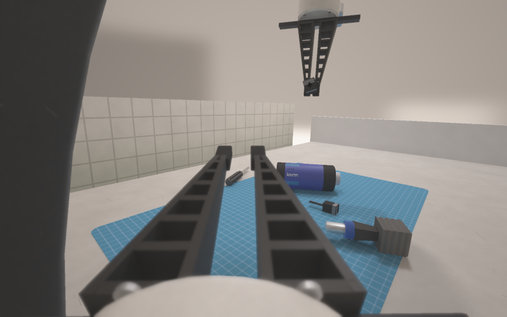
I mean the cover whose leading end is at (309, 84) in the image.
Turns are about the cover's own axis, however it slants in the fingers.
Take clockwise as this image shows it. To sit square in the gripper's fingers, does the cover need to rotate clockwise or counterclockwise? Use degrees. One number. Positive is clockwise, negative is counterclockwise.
19
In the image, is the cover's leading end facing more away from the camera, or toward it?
toward
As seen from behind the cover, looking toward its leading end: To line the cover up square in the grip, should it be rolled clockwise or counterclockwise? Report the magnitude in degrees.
counterclockwise, 19 degrees
